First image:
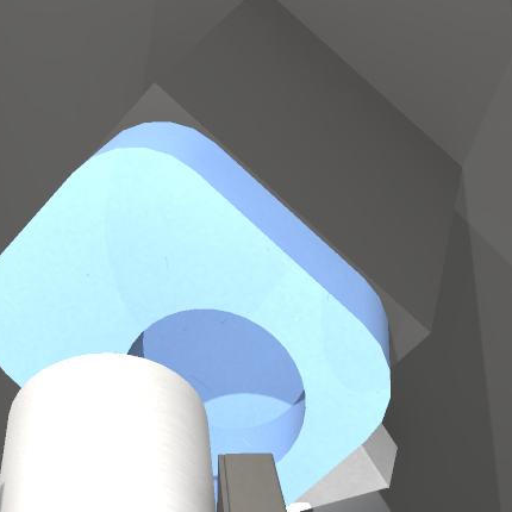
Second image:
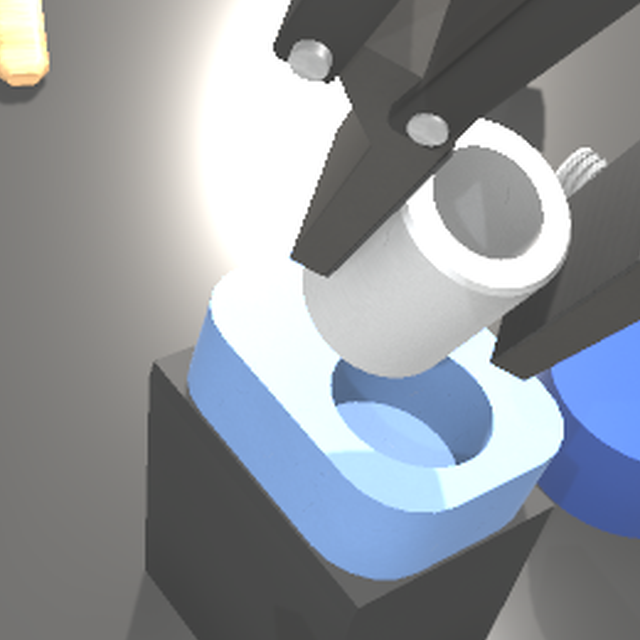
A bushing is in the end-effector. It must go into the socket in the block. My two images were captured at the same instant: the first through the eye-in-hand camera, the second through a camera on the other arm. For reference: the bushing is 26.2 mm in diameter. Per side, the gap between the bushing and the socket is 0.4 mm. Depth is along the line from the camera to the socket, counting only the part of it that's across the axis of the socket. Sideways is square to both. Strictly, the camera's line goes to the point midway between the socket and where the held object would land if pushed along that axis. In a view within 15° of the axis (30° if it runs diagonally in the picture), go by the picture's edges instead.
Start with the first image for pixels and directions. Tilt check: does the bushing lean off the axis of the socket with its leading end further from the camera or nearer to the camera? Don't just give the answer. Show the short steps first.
If it were straight, the bushing would be seen about 33° from end-on
It's seen about 46° from end-on
Its back end leans 46 - 33 = 13° further from the camera, so its leading end points nearer to the camera
So: Nearer
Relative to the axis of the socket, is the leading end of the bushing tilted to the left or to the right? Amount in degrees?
18° left
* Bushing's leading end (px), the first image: (108, 428)
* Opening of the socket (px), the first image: (210, 396)
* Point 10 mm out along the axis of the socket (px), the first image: (199, 431)
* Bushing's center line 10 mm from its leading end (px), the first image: (106, 490)
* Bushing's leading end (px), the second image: (381, 296)
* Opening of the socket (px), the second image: (412, 401)
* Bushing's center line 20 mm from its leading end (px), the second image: (449, 237)
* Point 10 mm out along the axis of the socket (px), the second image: (434, 358)
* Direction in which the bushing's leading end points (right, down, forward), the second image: [-0.32, 0.29, 0.90]
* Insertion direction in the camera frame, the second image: [-0.19, 0.61, 0.77]
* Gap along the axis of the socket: 16.3 mm
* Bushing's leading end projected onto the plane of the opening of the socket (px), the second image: (349, 369)
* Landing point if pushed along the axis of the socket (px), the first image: (136, 373)
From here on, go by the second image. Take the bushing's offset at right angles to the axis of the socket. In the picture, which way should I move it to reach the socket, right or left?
right
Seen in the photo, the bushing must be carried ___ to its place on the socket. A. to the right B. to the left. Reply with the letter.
A
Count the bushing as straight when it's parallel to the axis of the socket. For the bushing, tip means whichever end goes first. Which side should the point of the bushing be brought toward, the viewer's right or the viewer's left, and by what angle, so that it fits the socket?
The viewer's right, 15°
